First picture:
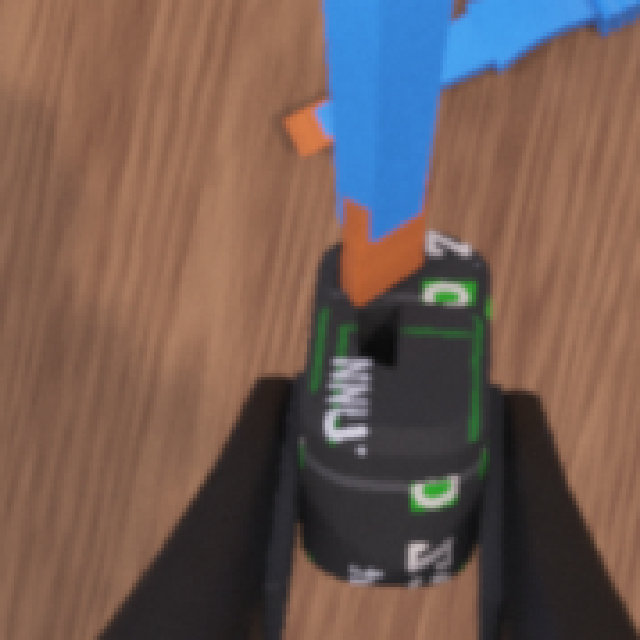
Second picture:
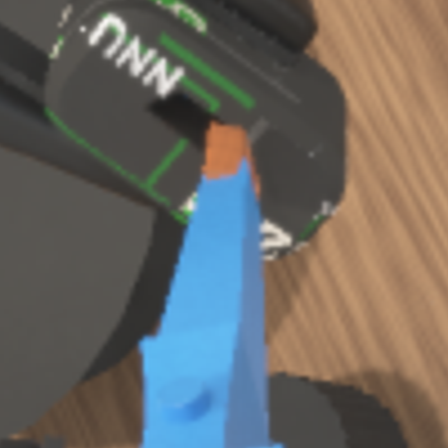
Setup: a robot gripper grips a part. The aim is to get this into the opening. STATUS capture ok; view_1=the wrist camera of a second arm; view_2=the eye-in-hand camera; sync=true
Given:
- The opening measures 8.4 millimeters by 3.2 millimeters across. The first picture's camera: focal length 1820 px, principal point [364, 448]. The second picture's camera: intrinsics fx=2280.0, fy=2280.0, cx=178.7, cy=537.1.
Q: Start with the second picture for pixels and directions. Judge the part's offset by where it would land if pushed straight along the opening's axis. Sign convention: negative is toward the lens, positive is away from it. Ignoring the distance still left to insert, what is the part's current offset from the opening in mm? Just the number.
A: 2

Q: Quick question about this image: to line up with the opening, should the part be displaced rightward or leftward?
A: It should be displaced leftward.

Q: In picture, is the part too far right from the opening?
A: Yes

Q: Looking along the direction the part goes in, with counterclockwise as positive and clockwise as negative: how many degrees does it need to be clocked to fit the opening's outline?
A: 39°

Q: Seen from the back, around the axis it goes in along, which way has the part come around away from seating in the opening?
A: Clockwise
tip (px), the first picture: [378, 278]
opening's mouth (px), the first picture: [378, 332]
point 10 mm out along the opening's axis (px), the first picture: [382, 230]
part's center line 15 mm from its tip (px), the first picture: [384, 120]
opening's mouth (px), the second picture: [194, 123]
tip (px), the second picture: [236, 160]
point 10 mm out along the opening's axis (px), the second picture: [186, 175]
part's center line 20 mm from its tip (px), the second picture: [225, 272]
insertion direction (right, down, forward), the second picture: [0.07, -0.59, 0.80]
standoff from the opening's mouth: 2 mm
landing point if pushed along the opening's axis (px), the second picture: [237, 150]
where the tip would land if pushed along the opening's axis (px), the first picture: [377, 296]
